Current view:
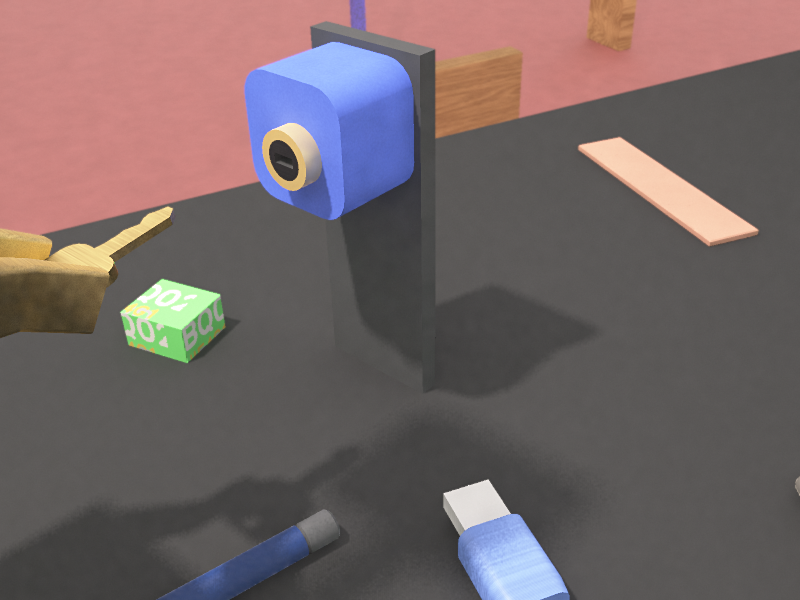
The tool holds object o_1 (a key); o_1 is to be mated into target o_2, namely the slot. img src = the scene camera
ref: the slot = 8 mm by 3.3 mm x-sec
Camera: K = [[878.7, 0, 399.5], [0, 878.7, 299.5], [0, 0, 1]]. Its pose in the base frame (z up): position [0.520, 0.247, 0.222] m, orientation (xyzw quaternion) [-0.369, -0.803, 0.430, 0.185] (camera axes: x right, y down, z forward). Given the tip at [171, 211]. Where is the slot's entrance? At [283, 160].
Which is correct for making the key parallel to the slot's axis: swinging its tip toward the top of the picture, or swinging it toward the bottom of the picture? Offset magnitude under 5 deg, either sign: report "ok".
Down
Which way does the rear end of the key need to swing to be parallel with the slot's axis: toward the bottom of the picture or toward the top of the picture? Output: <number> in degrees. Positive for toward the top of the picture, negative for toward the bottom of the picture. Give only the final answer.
7
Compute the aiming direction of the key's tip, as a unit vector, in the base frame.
[-0.99, 0.00, 0.15]
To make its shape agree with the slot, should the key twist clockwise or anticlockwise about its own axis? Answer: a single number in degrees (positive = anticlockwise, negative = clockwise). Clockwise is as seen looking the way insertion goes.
-2
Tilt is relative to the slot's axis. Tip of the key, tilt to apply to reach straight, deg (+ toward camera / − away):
-4°
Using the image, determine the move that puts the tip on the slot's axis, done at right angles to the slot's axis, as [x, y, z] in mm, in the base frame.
[0.0, 0.0, 0.0]
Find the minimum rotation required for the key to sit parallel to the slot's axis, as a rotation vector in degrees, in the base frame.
[0, -9, 0]
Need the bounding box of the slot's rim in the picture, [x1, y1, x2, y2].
[274, 152, 293, 169]
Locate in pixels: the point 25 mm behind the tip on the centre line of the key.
[97, 259]
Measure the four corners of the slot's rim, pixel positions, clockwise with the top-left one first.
[274, 152], [292, 159], [293, 169], [275, 162]
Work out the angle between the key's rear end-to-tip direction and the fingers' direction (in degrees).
41 deg
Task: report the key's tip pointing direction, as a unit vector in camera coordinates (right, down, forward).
[0.65, -0.55, 0.52]
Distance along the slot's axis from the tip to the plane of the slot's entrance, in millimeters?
42 mm
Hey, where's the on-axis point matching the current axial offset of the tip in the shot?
[171, 211]
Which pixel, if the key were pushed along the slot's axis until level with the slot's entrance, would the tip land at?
[283, 160]
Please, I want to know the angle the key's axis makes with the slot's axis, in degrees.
9 deg
